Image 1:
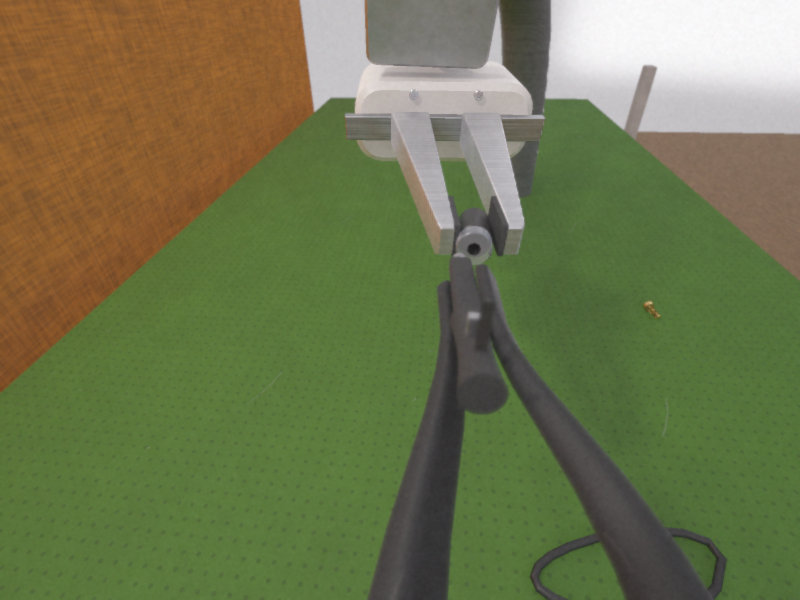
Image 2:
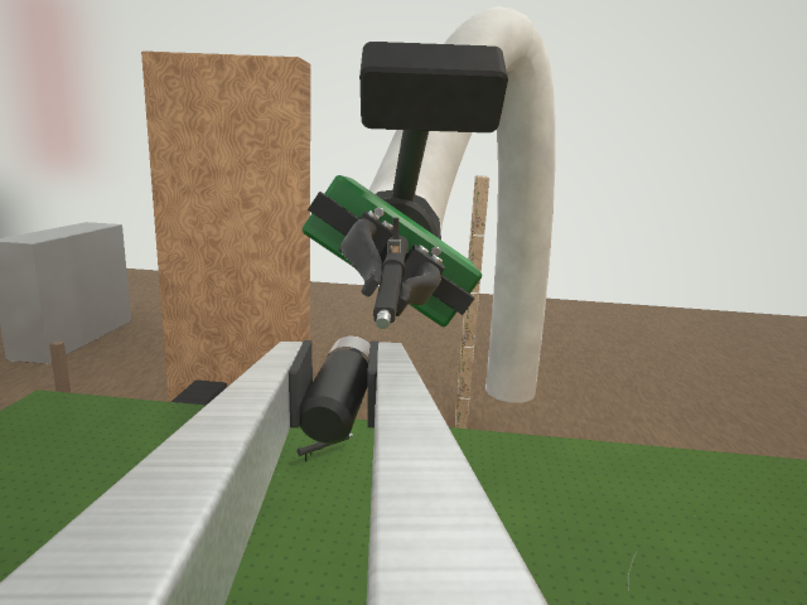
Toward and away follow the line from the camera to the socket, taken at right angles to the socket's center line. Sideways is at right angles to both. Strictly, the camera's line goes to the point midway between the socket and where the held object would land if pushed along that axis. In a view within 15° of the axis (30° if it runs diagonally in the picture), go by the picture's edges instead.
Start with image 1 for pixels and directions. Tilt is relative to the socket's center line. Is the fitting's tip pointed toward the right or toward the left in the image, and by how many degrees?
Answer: Toward the left, 4.9°

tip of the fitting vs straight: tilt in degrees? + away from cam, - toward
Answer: +2.2°

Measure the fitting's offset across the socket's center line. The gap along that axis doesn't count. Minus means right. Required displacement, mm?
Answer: -4.4 mm

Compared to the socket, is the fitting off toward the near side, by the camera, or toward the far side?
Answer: Toward the near side, 2.8 mm.
